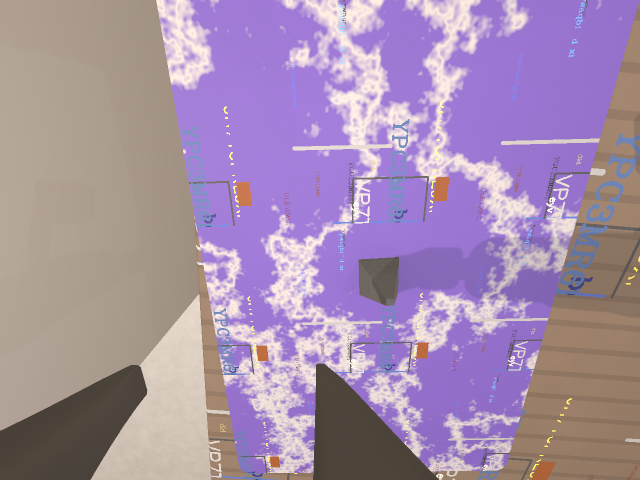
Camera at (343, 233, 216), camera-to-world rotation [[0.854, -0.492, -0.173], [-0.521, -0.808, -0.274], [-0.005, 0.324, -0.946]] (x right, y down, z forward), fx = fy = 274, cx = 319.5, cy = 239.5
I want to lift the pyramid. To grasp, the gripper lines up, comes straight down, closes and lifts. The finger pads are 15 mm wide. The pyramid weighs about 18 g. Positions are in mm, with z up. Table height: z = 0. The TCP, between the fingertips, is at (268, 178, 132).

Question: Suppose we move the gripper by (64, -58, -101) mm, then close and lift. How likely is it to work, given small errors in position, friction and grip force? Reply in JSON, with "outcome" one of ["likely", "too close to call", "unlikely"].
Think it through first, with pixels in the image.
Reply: Open fingertips: (341, 288) and (430, 287)
Their height above the table: 31 mm
Way in: clear.
The fingers overlap it by 11 mm from their tips.
Width at the pads: 12 mm
Once gripped, the pads press on it about 20° from head-on.
Weight: about 18 g
Center of mass: (381, 283), 3 mm horizontally from the middle of where it's gripped
The pads can hold that.
Answer: {"outcome": "likely"}

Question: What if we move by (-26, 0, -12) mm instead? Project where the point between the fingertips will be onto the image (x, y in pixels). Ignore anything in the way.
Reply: (193, 379)

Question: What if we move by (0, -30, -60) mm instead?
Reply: (289, 333)

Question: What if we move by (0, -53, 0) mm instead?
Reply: (302, 457)

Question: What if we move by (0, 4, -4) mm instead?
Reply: (227, 364)
